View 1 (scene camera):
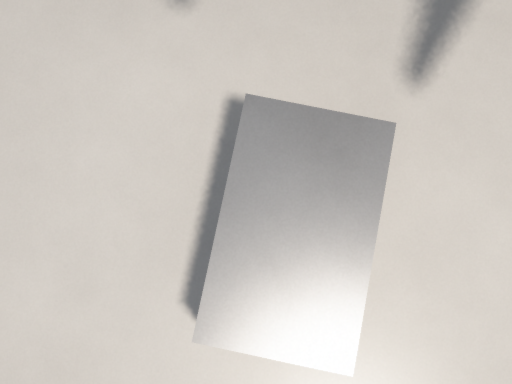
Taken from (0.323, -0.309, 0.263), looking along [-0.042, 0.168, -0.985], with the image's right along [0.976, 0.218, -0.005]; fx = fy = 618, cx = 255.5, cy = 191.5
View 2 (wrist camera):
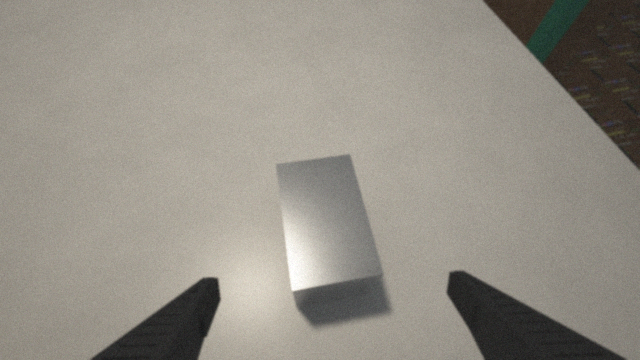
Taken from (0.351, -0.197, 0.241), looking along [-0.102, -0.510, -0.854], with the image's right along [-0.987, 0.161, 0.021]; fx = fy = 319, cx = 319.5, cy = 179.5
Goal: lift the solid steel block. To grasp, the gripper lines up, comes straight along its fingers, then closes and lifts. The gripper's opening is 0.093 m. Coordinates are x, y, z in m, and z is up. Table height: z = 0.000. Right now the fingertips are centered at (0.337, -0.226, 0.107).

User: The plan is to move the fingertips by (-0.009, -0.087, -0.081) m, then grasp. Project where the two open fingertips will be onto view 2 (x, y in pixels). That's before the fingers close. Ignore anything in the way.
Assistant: (258, 194) and (379, 192)

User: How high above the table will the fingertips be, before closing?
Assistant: 0.026 m

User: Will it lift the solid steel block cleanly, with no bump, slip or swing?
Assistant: No

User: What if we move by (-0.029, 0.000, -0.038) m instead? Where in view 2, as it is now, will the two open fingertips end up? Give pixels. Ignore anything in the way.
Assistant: (295, 295) and (473, 290)

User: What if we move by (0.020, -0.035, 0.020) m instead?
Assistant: (155, 195) and (386, 191)

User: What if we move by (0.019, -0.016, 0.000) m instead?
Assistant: (174, 257) and (392, 251)

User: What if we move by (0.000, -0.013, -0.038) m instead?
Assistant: (238, 279) and (413, 275)
